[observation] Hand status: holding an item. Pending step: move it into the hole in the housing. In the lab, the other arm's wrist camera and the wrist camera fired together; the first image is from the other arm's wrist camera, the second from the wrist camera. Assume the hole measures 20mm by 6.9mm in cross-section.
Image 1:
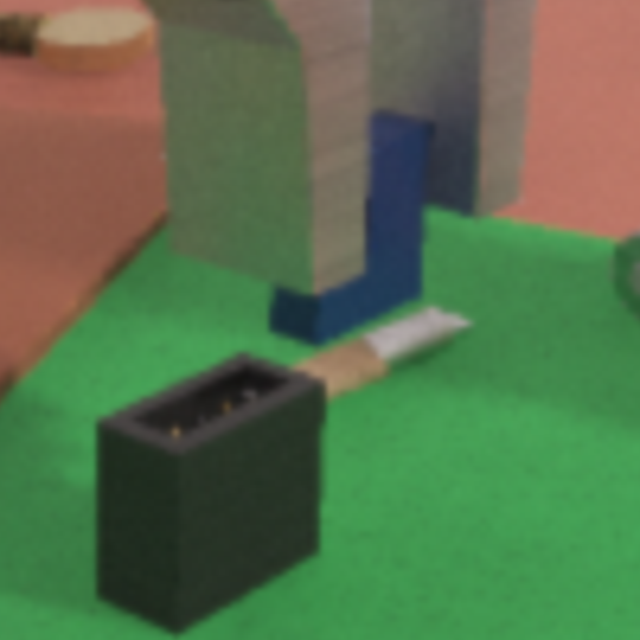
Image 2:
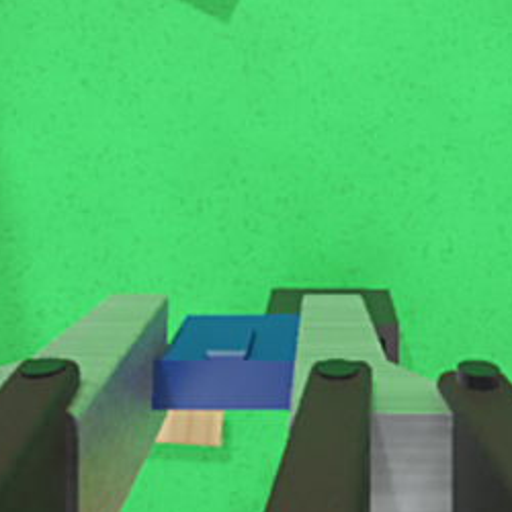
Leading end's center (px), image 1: (347, 316)
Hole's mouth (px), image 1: (213, 399)
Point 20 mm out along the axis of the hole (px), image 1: (214, 230)
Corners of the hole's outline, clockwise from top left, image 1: (129, 419), (246, 364), (293, 380), (176, 438)
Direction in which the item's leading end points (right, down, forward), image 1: [0.06, 0.92, 0.39]
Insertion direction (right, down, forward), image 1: [0.07, 0.92, 0.39]
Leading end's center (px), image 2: (243, 333)
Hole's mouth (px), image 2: (330, 357)
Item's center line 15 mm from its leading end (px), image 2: (231, 368)
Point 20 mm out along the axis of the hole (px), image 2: (331, 407)
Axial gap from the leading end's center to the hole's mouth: 7.3 mm
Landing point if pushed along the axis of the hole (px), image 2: (248, 318)
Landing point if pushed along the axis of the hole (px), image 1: (345, 375)
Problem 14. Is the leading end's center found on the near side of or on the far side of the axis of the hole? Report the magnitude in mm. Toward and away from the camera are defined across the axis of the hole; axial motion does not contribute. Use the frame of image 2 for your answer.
4.8 mm to the near side
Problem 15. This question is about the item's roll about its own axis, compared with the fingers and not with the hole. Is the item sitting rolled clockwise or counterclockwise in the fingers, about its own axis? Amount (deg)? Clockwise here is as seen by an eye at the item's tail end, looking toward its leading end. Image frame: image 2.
0°
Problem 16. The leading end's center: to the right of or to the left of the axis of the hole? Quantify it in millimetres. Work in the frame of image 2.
16.0 mm left
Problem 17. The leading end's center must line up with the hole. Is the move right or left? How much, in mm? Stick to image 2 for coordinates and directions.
16.0 mm right
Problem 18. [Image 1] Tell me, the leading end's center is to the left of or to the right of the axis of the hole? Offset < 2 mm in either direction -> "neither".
Right
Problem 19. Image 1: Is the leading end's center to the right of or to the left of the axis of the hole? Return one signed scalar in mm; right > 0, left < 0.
14.9
